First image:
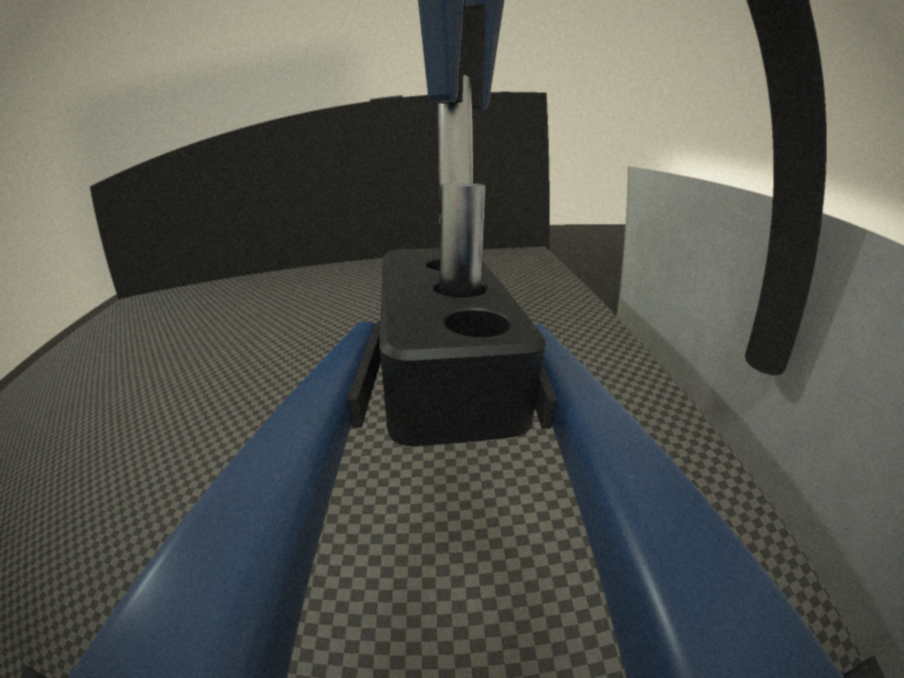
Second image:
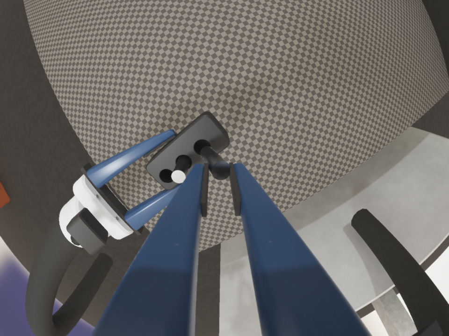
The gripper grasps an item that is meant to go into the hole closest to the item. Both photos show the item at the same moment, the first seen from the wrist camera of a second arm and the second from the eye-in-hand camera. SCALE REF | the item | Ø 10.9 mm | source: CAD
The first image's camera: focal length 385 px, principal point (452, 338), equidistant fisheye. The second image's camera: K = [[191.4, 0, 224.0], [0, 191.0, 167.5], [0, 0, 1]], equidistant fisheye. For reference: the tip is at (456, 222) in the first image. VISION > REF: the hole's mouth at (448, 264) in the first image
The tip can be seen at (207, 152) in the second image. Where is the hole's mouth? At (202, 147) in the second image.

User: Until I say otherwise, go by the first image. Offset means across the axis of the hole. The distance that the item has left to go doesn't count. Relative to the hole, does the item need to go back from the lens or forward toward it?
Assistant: Forward toward the lens, 4.0 mm.
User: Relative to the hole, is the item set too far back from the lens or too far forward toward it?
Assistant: Too far back from the lens, 4.0 mm.
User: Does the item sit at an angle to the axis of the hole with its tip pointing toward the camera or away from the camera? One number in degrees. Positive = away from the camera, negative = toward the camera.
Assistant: -14
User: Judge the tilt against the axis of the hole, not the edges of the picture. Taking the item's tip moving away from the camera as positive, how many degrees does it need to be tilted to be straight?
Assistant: 14°
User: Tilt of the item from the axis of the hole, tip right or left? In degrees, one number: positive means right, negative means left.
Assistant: 2
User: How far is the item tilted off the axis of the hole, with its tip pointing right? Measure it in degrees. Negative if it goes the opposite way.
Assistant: 2
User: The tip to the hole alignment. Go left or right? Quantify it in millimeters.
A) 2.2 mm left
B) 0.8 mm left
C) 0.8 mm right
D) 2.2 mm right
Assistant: A
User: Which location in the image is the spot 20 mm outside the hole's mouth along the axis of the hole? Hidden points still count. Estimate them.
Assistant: (449, 201)
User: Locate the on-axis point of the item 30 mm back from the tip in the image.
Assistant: (455, 132)
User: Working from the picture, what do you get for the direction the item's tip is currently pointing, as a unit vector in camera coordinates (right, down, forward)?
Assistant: [0.01, 0.97, 0.24]
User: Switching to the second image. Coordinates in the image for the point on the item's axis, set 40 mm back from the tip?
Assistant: (217, 166)
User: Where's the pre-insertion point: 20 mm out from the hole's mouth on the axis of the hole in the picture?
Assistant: (200, 156)
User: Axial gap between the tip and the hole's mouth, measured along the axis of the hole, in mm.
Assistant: 12.7 mm
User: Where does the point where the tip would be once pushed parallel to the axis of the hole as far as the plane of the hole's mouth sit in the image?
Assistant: (207, 147)
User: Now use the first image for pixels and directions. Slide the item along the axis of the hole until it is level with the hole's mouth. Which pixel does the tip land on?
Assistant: (455, 260)
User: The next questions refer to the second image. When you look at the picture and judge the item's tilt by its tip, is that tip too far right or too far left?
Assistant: The tip is too far left.
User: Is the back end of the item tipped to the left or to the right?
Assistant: right
